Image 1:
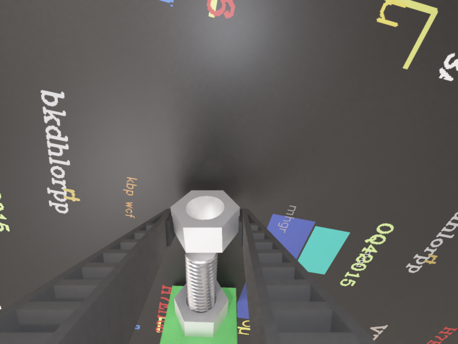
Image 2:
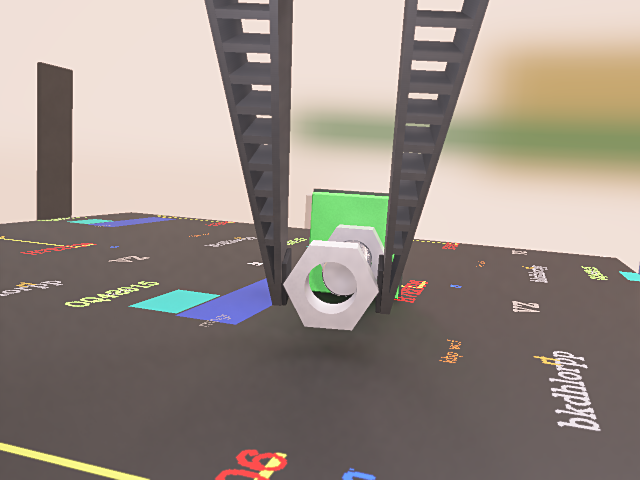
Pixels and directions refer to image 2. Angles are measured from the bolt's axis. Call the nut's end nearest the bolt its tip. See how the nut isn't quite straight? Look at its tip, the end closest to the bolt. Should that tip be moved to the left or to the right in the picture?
Right
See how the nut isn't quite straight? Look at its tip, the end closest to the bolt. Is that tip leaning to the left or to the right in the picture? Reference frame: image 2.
Left
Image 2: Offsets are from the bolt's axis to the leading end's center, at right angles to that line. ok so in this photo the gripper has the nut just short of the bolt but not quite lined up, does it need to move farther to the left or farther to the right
farther to the right
